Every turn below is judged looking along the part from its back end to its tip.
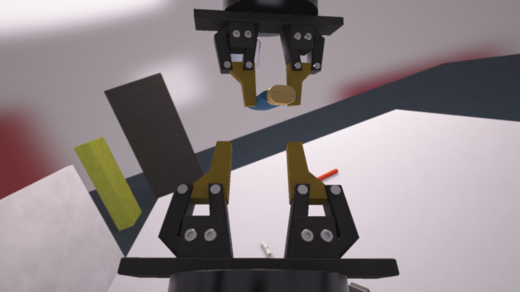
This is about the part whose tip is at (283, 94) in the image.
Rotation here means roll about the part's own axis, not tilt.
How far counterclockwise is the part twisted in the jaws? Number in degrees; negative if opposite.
+5
